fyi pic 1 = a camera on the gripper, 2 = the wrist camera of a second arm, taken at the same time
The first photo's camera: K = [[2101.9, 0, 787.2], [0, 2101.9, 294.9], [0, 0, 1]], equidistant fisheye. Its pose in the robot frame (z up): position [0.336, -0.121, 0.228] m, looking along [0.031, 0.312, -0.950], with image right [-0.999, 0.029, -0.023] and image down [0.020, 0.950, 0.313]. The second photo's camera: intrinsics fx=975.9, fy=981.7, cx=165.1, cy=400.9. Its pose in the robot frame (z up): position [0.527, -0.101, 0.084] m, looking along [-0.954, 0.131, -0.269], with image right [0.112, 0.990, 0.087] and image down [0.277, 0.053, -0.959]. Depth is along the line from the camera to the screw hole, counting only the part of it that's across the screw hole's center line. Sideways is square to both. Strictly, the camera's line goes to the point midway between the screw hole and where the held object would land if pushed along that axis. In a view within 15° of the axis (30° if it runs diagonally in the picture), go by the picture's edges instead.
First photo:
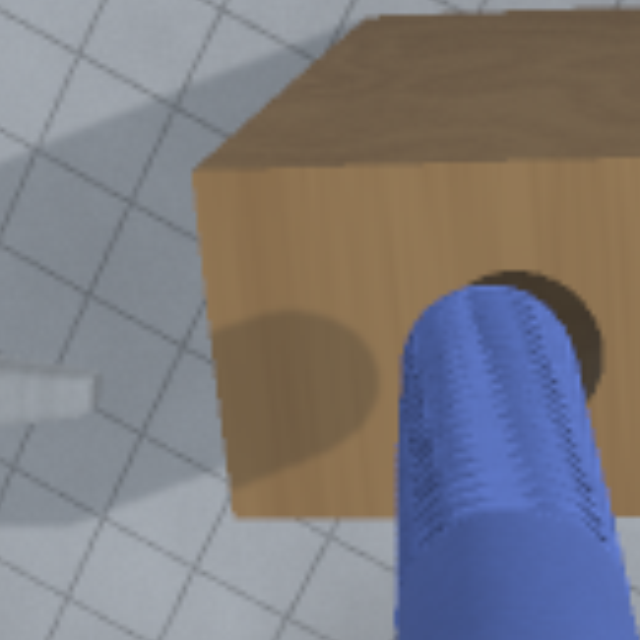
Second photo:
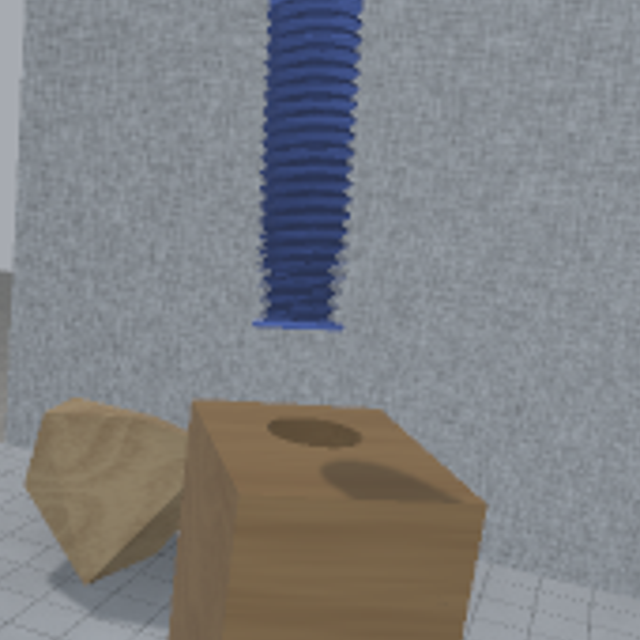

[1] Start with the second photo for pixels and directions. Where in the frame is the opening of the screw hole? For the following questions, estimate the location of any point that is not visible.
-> (314, 432)
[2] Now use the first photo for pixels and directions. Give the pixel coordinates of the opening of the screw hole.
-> (518, 352)
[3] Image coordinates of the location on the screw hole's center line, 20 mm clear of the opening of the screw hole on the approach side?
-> (487, 428)
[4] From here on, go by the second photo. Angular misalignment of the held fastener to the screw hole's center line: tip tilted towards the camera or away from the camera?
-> towards
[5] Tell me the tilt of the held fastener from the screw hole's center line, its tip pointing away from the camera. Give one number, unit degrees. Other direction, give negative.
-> -10
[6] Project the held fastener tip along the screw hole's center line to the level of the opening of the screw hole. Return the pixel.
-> (285, 430)
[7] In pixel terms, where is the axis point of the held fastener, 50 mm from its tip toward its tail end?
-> (314, 23)
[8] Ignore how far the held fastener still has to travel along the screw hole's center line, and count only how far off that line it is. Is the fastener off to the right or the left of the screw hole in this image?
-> The left
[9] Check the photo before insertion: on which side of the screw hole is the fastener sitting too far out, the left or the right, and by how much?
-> The left, 5.1 mm
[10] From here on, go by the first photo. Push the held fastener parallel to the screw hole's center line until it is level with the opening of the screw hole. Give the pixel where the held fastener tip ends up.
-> (516, 301)
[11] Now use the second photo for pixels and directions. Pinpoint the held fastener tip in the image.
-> (298, 328)
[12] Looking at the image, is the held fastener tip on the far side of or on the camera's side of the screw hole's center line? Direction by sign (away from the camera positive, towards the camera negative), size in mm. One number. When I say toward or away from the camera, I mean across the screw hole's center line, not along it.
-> -1.4
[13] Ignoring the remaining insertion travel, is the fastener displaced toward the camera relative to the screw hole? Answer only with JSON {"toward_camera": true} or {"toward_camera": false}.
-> {"toward_camera": true}
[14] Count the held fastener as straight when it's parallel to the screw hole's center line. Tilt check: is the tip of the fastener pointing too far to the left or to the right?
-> right
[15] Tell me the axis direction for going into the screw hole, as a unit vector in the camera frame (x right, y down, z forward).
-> [-0.09, 0.96, 0.27]
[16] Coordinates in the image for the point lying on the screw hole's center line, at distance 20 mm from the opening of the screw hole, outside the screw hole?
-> (329, 319)
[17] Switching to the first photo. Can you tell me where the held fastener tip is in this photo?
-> (487, 365)
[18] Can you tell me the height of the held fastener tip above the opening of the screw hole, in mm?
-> 18.0 mm
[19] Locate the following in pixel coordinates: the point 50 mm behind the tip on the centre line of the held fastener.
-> (511, 599)
